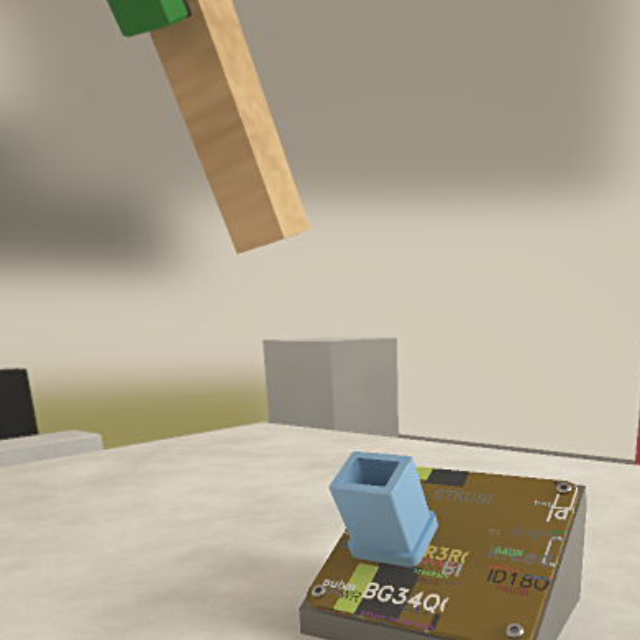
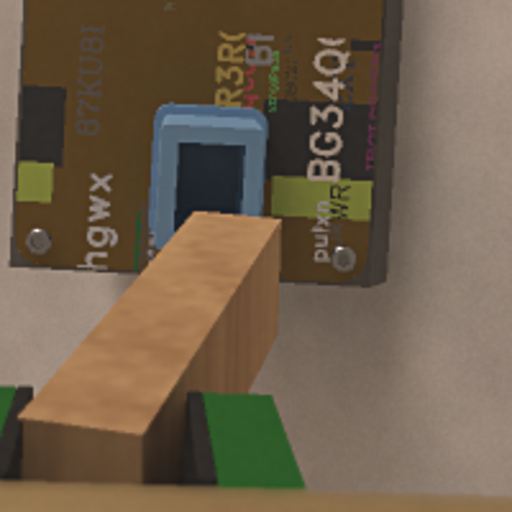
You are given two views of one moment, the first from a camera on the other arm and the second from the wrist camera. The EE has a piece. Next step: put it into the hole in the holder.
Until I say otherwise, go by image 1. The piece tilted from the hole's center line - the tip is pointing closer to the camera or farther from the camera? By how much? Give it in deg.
Closer, 17.9 degrees

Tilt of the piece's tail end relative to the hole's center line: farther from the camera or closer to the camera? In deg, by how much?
Farther, 17.9 degrees

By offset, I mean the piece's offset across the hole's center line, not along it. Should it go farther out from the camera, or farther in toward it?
Farther out from the camera, 0.9 mm.

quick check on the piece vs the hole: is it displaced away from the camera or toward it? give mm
toward the camera, 0.9 mm

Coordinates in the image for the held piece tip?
(273, 241)

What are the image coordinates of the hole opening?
(370, 471)

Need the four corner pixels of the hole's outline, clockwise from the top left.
(356, 457), (400, 461), (385, 486), (340, 481)

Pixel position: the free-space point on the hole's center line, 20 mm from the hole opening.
(354, 426)

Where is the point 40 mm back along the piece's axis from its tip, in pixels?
(209, 67)

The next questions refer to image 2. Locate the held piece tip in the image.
(236, 273)

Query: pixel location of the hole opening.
(209, 188)

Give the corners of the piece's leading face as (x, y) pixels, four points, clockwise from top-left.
(194, 210), (281, 219), (277, 335), (192, 325)

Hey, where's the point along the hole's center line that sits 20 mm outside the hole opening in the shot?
(210, 201)

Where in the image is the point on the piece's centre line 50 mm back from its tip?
(125, 439)

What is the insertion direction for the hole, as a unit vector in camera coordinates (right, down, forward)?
[0.01, -0.02, 1.00]

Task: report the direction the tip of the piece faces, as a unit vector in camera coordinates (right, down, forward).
[0.26, -0.20, 0.94]

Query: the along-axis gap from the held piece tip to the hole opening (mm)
83.6 mm

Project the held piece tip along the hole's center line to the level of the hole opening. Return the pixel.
(223, 200)

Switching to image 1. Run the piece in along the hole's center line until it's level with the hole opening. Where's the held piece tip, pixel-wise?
(362, 476)

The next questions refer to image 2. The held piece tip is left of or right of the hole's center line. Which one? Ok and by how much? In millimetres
Right, 2.7 mm

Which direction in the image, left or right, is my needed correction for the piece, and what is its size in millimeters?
Left, 2.7 mm
